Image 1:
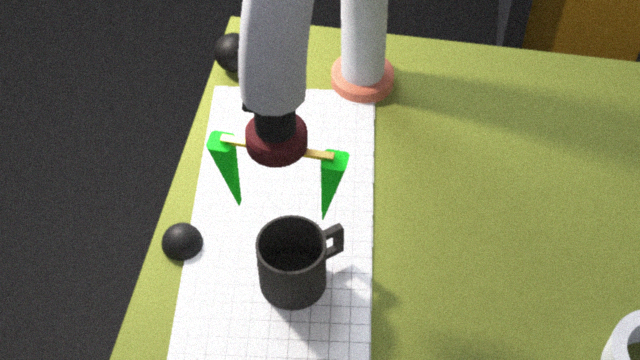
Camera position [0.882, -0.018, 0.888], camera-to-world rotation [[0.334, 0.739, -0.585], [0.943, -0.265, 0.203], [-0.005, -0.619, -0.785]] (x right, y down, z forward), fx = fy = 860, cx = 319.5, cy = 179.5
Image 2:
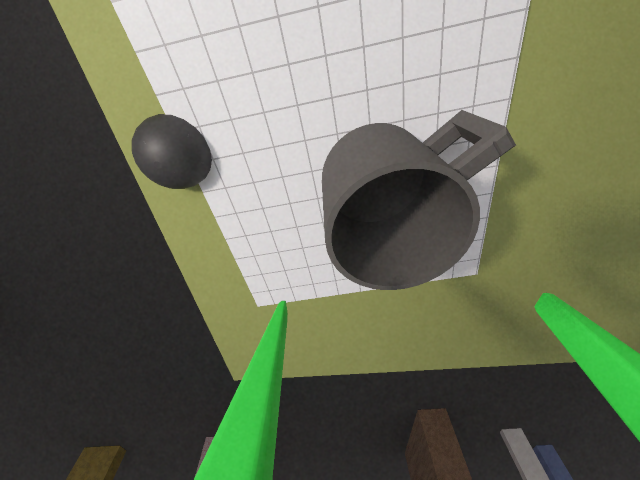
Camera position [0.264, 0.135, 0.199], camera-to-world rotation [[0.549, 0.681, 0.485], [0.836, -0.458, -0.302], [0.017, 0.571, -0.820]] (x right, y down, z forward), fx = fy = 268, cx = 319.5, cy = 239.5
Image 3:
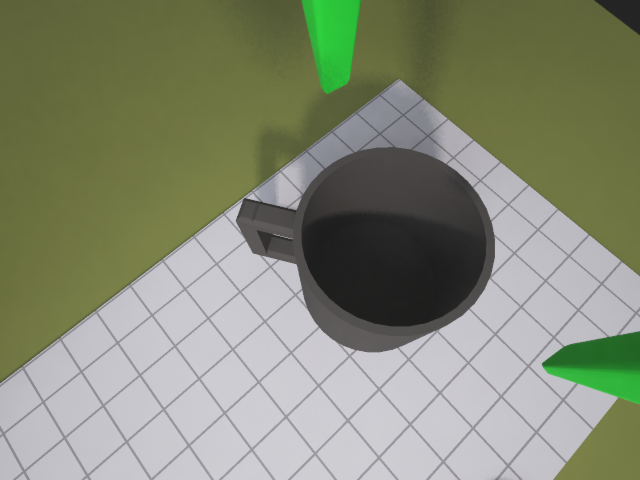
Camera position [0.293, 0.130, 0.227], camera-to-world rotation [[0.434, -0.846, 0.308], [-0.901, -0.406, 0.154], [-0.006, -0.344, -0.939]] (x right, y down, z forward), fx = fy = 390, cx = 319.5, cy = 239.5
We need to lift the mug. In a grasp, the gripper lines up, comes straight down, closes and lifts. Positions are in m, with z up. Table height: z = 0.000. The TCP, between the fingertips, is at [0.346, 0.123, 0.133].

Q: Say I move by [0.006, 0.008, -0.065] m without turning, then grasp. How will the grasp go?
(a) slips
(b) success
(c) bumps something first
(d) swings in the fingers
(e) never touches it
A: b

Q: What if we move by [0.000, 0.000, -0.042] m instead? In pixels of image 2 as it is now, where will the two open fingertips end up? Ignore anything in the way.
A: [294, 240] and [479, 234]

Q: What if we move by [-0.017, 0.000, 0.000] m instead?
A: [255, 278] and [530, 270]
